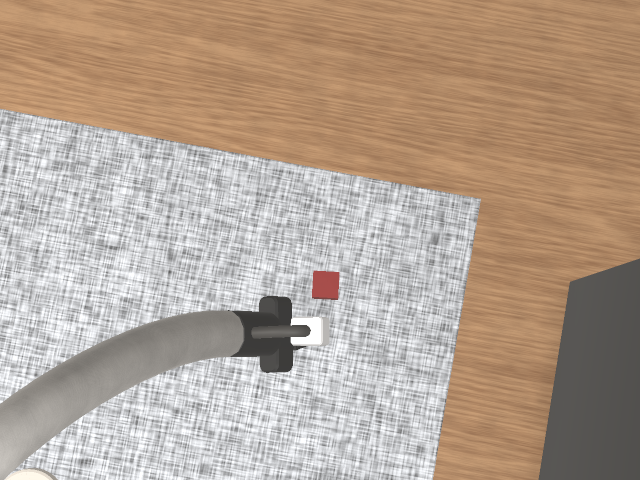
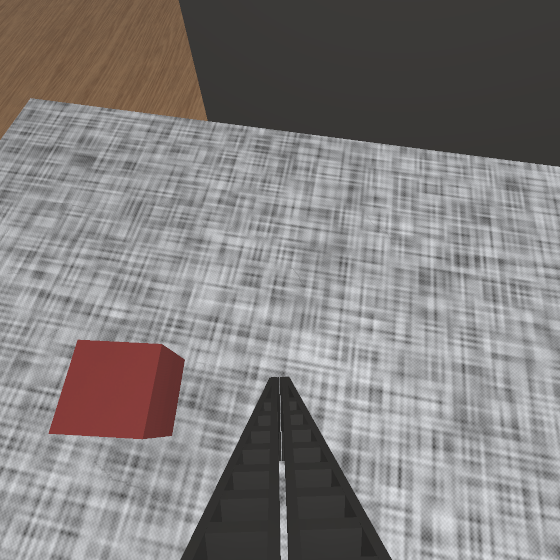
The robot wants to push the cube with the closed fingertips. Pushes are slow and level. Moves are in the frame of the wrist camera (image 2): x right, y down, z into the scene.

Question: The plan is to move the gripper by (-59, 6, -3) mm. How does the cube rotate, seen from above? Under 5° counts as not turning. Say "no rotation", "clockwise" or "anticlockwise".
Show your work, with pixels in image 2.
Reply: The push goes from (279, 388) to (138, 406).
In image 2, it goes mostly left.
The center of mass is at (127, 390). Projected to the push's height, it's at (123, 389).
The push's line passes below the center of mass.
Pushing left, below the center of mass, turns it clockwise.
Answer: clockwise

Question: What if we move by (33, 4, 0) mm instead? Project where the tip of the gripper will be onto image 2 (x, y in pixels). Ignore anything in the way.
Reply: (356, 399)

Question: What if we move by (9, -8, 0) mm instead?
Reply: (300, 370)
